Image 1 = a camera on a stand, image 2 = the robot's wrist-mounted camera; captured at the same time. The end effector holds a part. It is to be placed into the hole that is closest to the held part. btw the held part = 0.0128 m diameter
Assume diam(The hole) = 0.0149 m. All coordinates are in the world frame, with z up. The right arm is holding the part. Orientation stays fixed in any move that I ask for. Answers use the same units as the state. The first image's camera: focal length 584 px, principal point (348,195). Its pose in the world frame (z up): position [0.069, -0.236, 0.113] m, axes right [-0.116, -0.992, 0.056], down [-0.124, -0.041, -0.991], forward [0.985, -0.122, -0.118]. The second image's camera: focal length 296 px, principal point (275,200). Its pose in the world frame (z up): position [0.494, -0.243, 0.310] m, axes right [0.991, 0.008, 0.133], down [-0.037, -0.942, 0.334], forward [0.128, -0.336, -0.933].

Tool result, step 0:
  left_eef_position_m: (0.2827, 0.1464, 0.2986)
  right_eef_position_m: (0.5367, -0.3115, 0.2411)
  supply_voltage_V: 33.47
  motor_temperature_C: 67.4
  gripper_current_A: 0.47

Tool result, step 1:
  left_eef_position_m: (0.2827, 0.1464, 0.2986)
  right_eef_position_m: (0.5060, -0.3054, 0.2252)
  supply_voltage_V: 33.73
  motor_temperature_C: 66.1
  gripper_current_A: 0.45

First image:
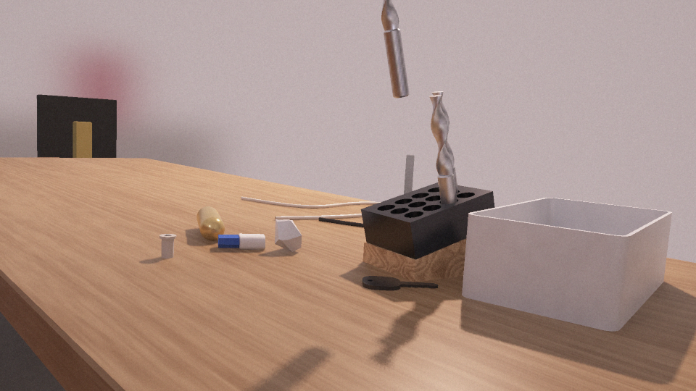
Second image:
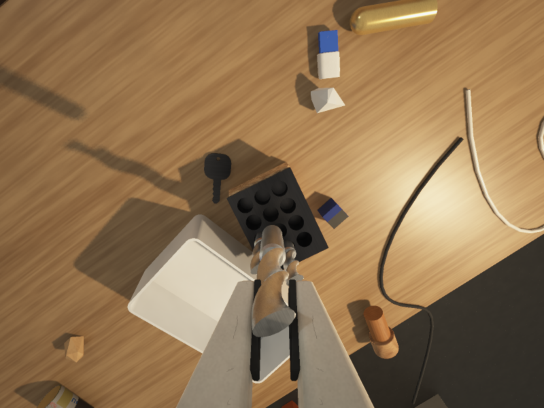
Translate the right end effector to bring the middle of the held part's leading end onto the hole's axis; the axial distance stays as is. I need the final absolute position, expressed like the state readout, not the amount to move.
(0.5056, -0.3054, 0.2251)
